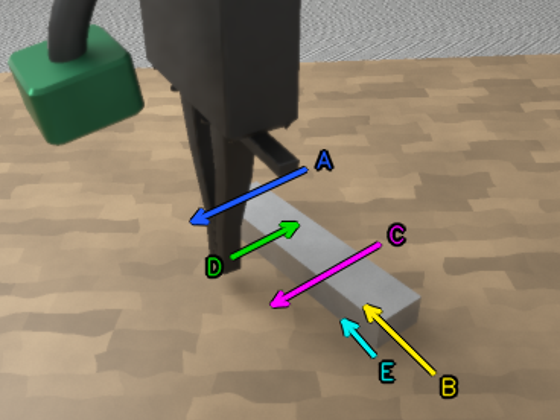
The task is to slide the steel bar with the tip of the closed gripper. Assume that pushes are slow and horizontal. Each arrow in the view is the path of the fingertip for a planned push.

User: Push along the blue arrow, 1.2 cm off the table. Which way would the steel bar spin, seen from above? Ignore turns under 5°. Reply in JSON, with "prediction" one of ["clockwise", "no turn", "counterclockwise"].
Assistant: {"prediction": "counterclockwise"}
